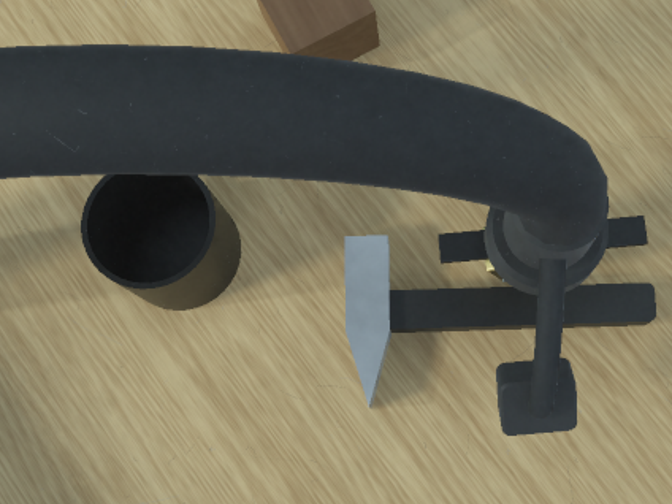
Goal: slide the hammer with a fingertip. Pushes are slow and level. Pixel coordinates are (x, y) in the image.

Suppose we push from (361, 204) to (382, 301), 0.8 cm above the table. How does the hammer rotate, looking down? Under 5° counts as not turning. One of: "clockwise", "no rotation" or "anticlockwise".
no rotation
